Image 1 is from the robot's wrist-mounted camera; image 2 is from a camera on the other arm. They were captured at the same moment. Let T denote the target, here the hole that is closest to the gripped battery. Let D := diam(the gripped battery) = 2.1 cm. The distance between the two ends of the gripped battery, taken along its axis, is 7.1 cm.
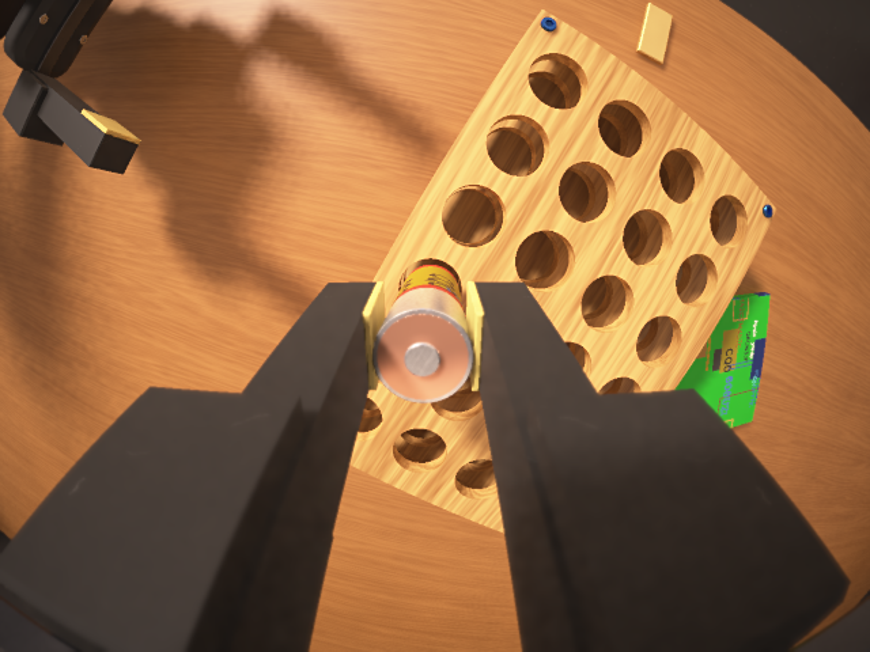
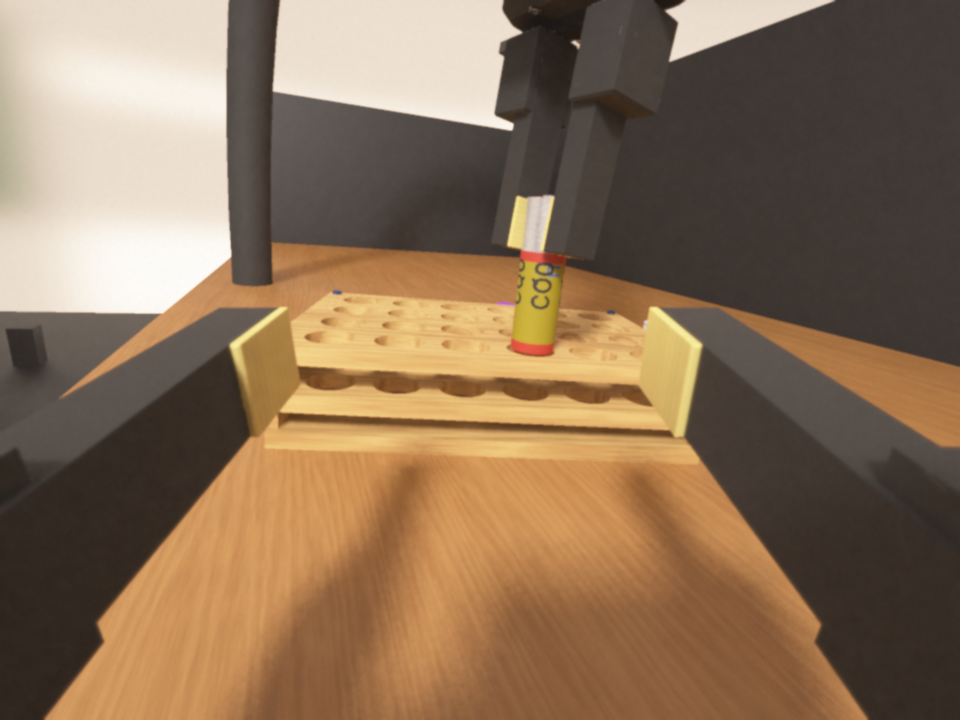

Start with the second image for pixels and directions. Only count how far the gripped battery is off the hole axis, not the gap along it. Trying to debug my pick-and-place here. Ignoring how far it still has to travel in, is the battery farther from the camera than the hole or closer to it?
Farther
